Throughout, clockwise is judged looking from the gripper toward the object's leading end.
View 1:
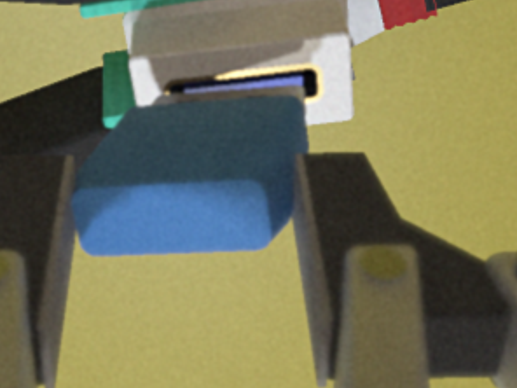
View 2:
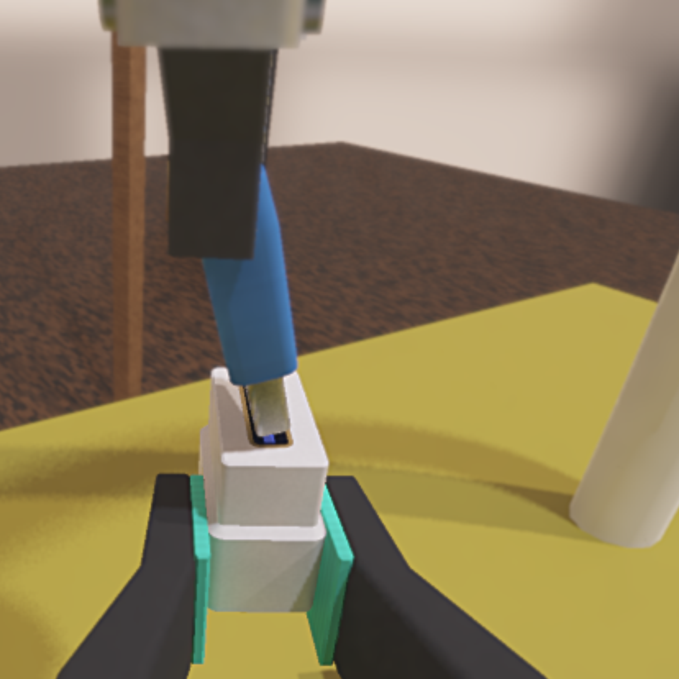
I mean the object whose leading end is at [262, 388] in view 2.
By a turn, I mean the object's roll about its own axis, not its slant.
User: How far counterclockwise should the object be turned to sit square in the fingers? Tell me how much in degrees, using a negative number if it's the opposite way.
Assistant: -8.5
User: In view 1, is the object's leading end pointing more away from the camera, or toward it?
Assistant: away
